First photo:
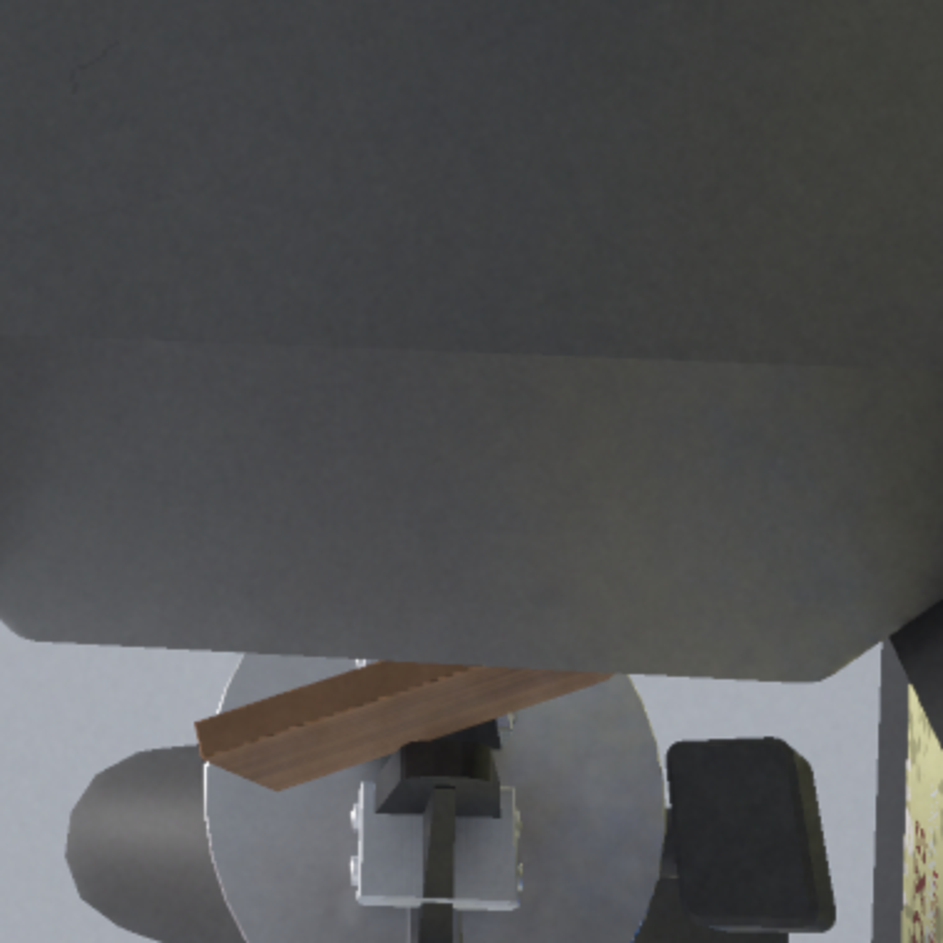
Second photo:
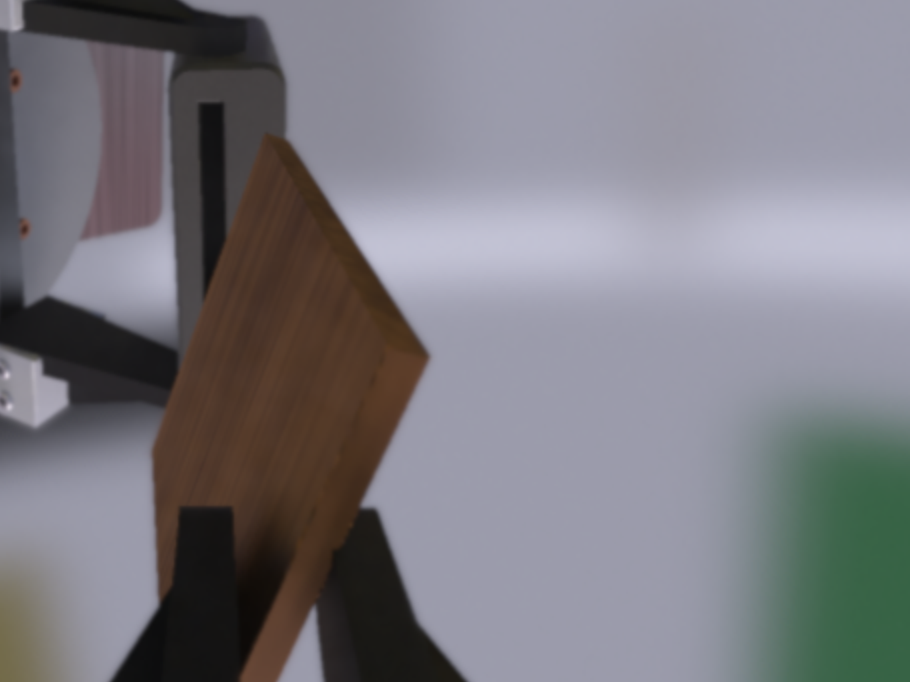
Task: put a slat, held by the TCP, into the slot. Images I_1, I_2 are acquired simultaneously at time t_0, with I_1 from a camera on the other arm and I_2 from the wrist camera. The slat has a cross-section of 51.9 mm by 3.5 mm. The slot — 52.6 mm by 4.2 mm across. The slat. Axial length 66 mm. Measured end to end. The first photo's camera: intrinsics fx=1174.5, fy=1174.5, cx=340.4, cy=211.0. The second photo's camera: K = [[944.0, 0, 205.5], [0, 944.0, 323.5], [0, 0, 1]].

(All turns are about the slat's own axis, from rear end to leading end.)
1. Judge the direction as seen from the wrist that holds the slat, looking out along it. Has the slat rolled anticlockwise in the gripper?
no
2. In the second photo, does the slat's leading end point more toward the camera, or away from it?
away
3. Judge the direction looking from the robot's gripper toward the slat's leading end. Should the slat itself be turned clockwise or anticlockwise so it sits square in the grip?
anticlockwise
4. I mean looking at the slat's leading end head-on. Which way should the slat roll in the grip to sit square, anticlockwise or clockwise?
clockwise
